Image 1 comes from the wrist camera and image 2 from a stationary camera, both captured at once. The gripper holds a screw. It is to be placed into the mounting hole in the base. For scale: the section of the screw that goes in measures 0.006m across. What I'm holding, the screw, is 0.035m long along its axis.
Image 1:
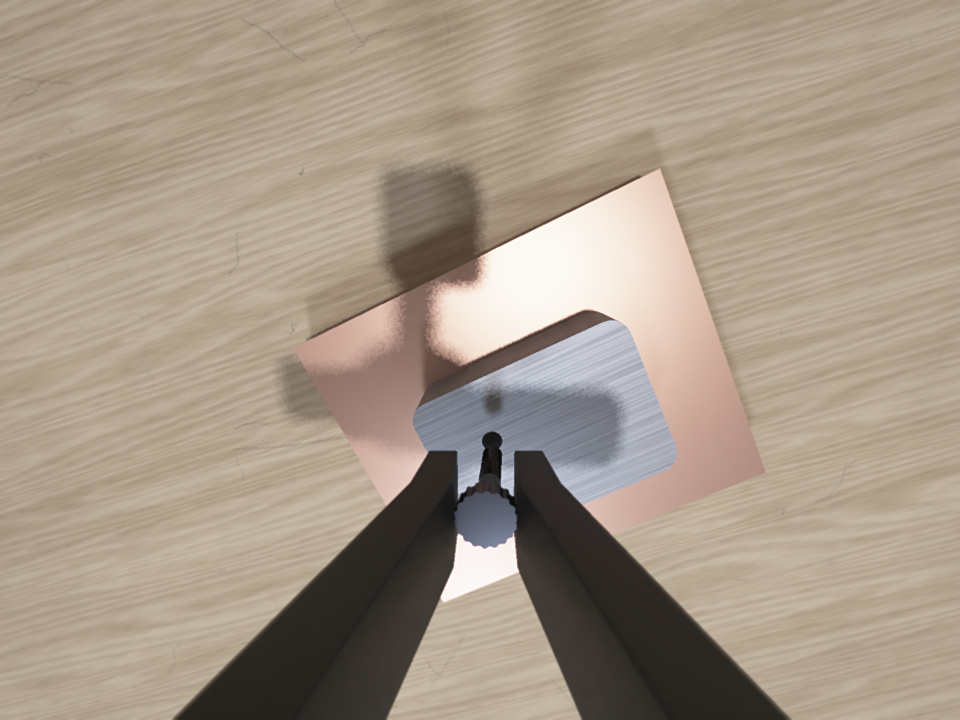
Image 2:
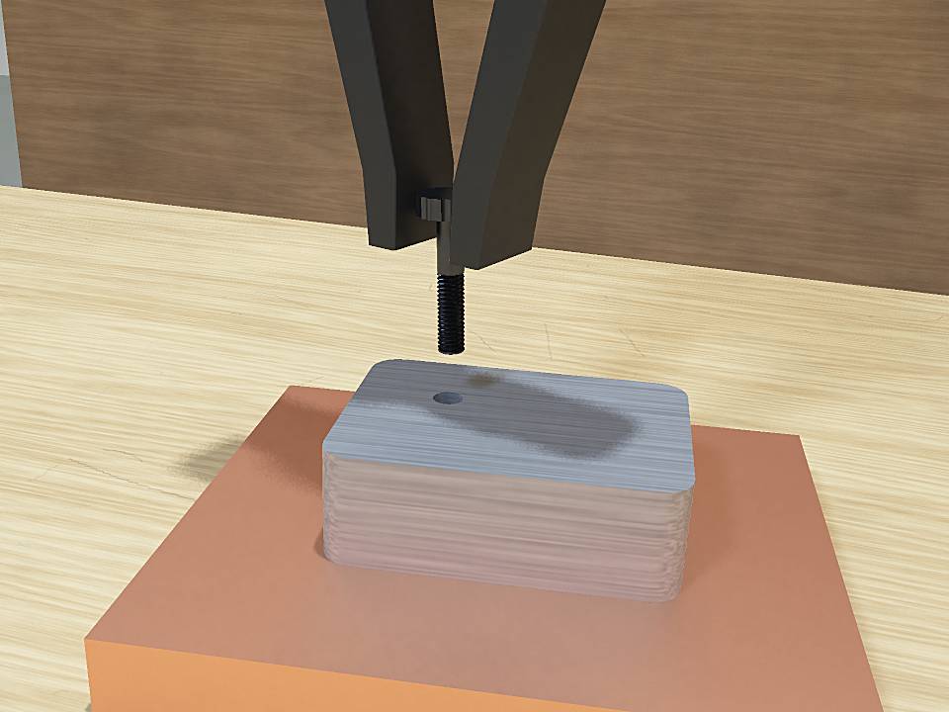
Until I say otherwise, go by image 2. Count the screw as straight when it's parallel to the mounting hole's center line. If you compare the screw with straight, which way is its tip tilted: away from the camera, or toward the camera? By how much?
Toward the camera, 2 degrees

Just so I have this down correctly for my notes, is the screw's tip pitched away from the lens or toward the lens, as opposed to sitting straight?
Toward

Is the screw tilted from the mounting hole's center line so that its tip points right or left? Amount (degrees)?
2° right
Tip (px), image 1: (492, 454)
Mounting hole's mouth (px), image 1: (492, 441)
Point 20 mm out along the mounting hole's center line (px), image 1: (492, 470)
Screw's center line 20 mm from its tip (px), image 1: (489, 488)
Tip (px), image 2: (451, 350)
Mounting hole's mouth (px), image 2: (447, 398)
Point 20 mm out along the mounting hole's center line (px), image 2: (450, 312)
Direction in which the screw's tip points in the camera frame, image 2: [0.00, 0.94, 0.34]
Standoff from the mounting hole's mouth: 11 mm
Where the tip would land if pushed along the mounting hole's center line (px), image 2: (449, 397)
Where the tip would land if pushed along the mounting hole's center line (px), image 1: (492, 439)

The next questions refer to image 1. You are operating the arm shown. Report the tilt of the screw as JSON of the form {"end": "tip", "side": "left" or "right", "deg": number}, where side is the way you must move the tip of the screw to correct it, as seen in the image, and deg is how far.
{"end": "tip", "side": "left", "deg": 3}

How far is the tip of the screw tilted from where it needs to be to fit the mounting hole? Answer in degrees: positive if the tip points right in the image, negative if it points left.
+3°

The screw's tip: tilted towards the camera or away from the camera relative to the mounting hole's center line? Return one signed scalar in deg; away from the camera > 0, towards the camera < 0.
0
